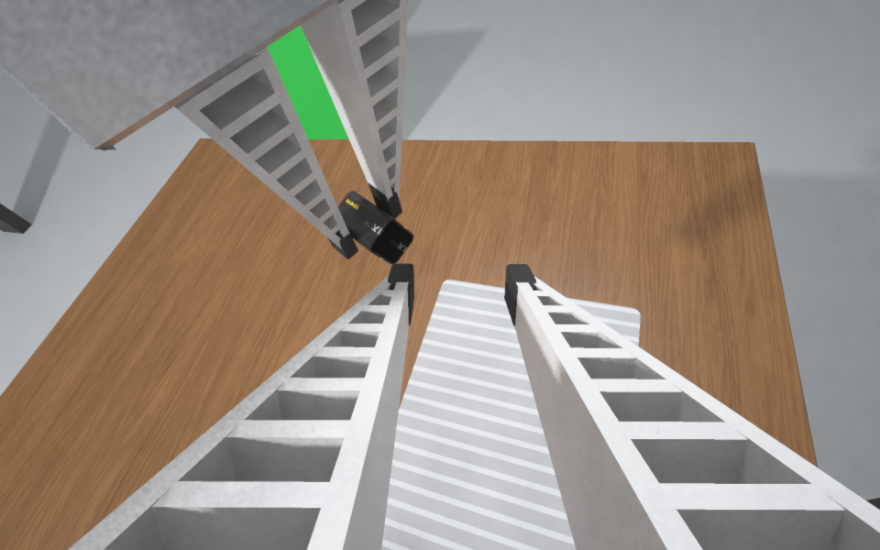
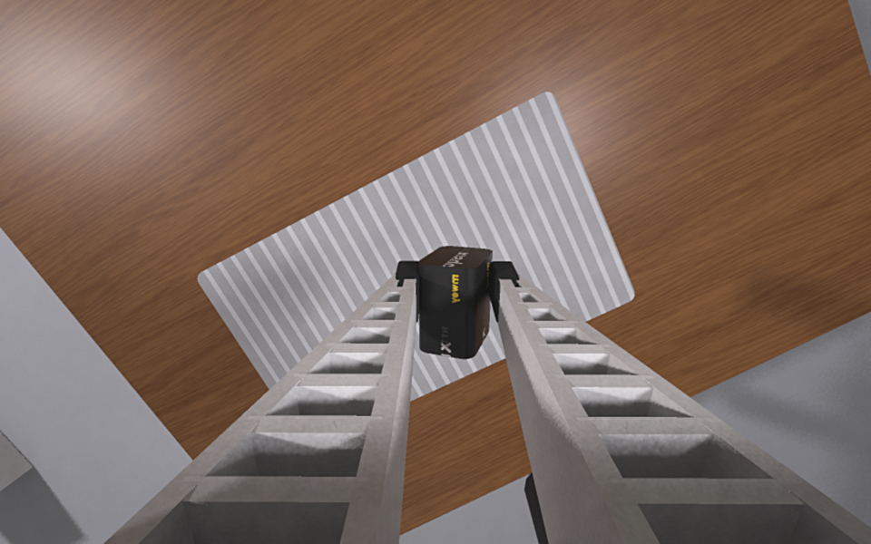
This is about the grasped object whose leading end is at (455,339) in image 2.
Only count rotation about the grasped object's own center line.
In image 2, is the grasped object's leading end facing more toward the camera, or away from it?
Away

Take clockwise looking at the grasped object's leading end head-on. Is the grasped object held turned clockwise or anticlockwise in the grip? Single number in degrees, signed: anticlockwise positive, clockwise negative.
19

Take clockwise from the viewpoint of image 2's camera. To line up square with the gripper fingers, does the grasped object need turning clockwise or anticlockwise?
Anticlockwise

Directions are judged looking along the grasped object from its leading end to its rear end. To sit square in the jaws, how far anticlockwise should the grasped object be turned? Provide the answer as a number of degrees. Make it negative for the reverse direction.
-19

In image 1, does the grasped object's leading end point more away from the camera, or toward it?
Toward

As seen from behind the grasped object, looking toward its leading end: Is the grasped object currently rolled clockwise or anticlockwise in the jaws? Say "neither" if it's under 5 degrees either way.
Clockwise
